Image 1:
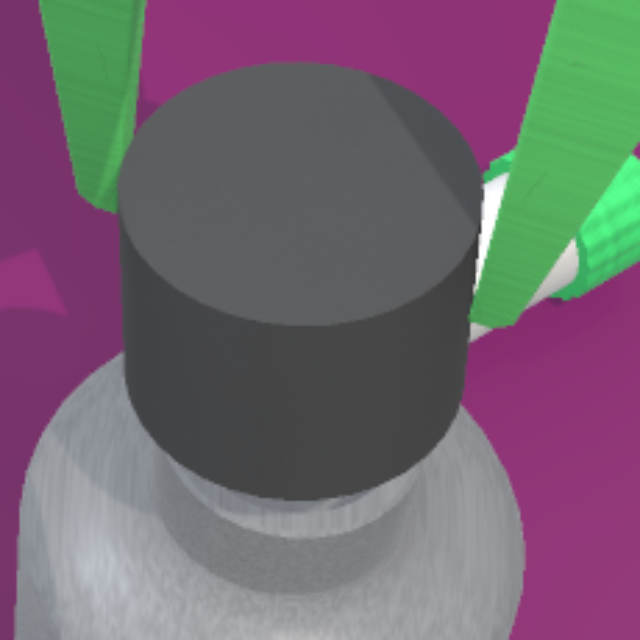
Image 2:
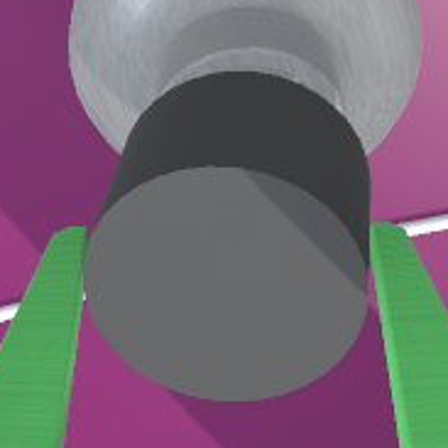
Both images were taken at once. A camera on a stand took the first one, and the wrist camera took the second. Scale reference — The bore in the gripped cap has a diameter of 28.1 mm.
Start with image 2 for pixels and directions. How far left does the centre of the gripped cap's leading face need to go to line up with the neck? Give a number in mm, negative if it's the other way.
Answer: -1

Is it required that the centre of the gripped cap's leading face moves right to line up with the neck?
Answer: yes

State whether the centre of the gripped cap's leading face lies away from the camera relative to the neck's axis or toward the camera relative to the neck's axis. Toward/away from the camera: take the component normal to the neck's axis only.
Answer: away

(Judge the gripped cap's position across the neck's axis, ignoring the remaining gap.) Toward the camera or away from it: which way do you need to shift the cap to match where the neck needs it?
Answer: Toward

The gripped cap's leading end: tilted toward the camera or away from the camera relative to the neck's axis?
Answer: away

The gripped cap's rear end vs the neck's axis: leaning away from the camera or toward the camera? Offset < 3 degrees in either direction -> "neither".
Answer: toward

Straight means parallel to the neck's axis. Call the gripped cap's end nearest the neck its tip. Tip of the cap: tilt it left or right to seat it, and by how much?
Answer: Left by 6°

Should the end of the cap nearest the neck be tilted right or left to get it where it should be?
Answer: left
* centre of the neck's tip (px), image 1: x=293, y=415
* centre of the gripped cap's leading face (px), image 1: x=293, y=366
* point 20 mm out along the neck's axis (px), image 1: x=314, y=302
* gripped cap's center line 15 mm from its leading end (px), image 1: x=296, y=262
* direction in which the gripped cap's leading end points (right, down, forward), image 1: [0.07, 0.71, 0.71]
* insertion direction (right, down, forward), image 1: [0.00, 0.61, 0.79]
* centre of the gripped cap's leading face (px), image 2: x=244, y=183
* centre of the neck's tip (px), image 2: x=249, y=135
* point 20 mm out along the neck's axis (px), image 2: x=252, y=223
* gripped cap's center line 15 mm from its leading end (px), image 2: x=233, y=244
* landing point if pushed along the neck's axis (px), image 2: x=243, y=141
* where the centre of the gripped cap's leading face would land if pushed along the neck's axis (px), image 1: x=282, y=420
